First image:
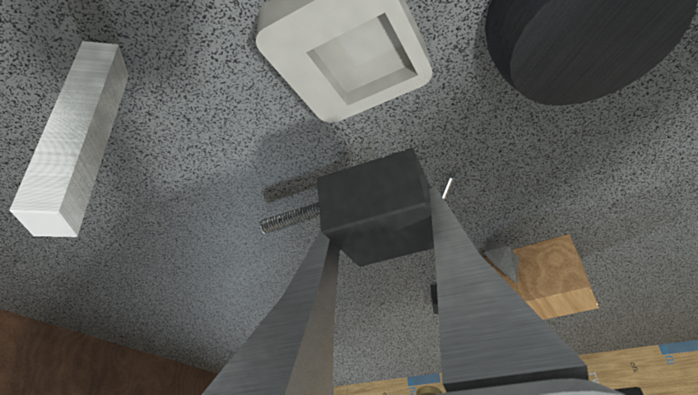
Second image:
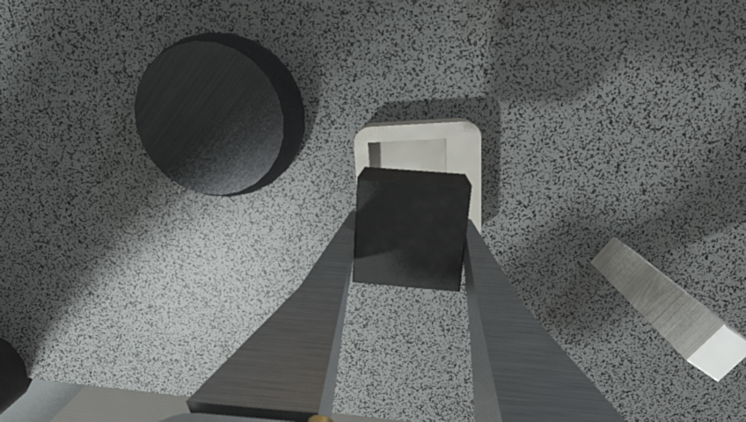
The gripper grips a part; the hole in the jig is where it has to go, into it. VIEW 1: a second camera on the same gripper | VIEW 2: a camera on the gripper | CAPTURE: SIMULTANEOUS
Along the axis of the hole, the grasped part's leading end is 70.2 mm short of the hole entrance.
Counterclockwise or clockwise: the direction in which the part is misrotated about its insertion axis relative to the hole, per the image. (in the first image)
clockwise

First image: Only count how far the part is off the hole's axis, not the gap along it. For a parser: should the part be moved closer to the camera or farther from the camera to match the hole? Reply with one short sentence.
It should be moved closer to the camera.

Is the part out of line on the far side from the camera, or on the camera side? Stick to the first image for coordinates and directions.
On the far side from the camera, 1.0 mm.

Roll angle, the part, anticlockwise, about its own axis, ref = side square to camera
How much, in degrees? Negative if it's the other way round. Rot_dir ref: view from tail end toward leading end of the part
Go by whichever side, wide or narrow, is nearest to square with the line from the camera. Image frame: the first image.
13.0

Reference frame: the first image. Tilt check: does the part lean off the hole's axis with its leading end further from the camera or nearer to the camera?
Nearer

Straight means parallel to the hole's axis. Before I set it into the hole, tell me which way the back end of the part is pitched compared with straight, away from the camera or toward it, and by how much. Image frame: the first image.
Away from the camera by 2.0°

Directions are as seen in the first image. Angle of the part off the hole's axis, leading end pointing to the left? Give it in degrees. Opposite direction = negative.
2.6
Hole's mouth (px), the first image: (364, 64)
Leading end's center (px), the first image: (378, 186)
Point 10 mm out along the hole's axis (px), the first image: (365, 78)
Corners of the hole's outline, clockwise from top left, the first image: (305, 52), (385, 12), (418, 75), (347, 105)
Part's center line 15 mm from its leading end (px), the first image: (384, 219)
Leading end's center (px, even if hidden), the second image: (410, 217)
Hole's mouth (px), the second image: (408, 178)
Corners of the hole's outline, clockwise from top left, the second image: (367, 142), (446, 138), (447, 213), (372, 216)
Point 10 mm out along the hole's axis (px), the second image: (408, 183)
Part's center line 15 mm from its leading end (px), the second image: (410, 229)
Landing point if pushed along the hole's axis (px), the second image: (408, 176)
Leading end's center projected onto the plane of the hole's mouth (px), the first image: (364, 65)

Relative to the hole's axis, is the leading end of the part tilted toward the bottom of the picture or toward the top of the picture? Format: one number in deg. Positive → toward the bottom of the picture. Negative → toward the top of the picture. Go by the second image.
2.7

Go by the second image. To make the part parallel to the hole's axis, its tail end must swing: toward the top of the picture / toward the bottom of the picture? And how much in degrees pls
2.7° down
